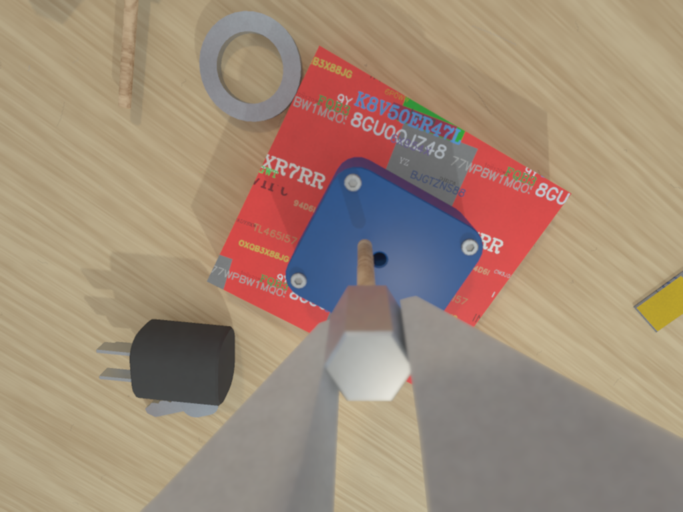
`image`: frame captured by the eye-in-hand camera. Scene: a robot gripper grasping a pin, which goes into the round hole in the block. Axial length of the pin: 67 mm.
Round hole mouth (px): x=379, y=259
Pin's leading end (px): x=364, y=245
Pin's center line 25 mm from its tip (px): x=365, y=275
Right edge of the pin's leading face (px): x=372, y=245
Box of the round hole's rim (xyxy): [371, 252, 386, 266]
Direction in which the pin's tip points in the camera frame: [0.04, -0.32, 0.95]
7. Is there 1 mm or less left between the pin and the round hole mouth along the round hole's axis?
No
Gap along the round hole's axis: 4.2 mm
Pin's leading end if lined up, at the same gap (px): x=379, y=264
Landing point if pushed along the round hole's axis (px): x=364, y=241
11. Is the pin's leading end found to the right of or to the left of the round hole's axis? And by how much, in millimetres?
4.2 mm left
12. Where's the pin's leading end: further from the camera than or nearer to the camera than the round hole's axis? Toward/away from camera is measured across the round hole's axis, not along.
Nearer
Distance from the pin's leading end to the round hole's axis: 7.5 mm
